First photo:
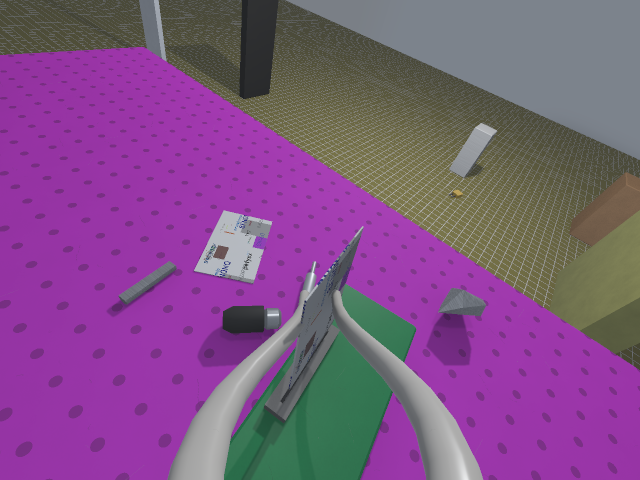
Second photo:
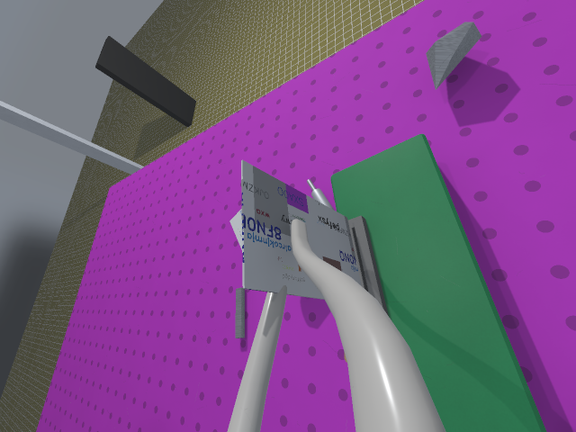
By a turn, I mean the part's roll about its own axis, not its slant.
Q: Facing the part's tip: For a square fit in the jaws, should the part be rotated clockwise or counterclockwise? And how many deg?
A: Clockwise, 30°

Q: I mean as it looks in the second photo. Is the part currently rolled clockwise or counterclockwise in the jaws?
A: Clockwise

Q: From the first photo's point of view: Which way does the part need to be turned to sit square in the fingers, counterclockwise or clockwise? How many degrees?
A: Counterclockwise, 30°
